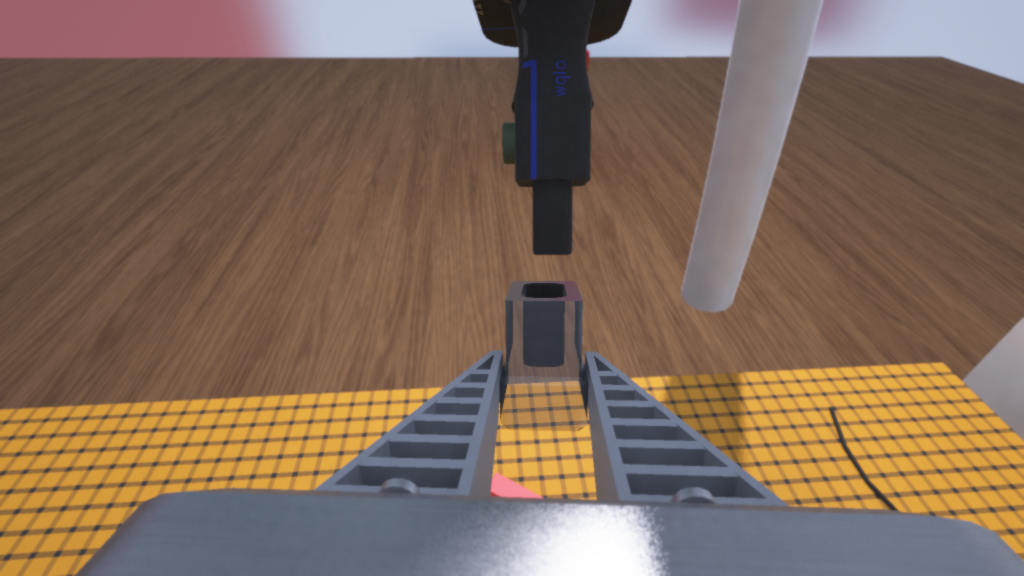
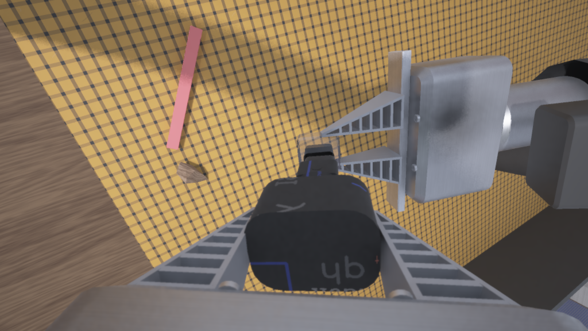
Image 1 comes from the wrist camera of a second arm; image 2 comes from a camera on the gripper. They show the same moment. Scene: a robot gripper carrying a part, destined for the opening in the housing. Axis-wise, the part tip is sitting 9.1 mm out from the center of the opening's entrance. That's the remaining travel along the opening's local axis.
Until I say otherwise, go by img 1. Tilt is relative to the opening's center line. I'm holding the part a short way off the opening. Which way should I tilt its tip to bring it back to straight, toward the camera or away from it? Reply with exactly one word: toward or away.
away
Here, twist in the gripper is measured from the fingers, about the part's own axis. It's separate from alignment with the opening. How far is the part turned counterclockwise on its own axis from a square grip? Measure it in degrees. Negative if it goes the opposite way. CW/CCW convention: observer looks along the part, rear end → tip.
6
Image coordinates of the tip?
[551, 252]
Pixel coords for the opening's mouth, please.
[543, 289]
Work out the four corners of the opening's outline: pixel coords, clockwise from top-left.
[525, 283], [562, 283], [565, 297], [522, 297]
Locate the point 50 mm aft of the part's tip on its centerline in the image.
[552, 29]
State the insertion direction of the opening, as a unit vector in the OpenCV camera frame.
[0.01, 0.98, 0.18]
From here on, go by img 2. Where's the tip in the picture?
[320, 162]
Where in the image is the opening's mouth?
[319, 159]
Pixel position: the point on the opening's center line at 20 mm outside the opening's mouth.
[319, 172]
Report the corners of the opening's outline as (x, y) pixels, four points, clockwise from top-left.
[303, 153], [333, 151], [334, 165], [305, 167]
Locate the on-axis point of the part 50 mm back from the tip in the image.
[315, 207]
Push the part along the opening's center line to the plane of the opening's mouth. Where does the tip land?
[320, 156]
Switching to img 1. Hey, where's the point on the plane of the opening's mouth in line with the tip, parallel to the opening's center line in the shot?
[551, 290]
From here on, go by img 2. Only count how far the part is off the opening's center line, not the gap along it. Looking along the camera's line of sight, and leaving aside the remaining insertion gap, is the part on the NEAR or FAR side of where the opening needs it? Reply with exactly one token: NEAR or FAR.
NEAR
